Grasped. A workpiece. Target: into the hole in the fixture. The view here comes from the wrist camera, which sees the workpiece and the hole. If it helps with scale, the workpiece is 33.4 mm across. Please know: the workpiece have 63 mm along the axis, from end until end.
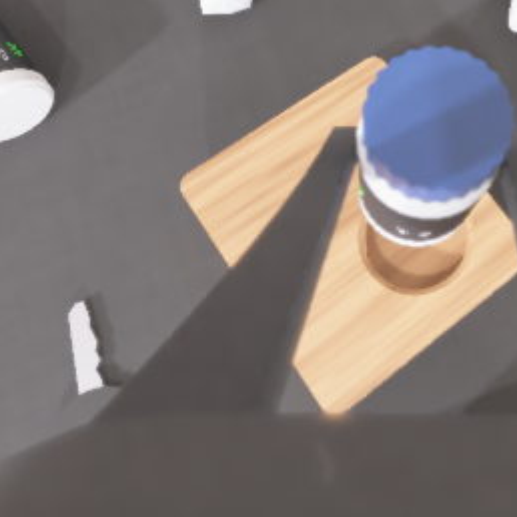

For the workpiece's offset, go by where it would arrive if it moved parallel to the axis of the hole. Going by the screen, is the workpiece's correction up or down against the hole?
The correction is down on the screen.

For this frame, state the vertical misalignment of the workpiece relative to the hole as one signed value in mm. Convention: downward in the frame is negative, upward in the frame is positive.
+6.5 mm

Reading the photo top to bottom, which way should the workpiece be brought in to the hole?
Toward the bottom

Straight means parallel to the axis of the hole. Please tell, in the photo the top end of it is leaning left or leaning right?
right
